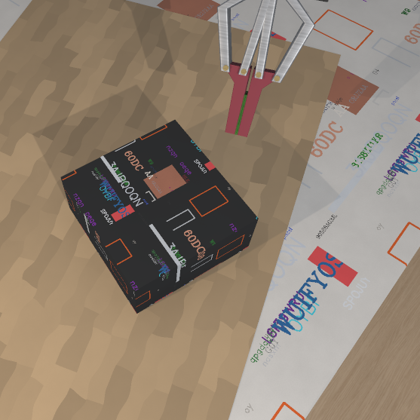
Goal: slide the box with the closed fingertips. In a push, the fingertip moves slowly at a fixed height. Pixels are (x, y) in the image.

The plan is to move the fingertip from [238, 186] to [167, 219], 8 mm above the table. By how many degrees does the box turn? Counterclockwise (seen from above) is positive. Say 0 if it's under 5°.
0
